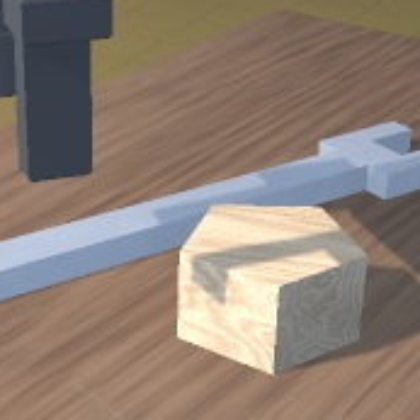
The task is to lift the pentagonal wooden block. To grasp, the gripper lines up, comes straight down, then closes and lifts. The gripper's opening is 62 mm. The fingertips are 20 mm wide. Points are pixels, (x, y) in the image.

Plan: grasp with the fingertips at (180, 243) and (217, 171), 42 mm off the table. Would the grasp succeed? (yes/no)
no
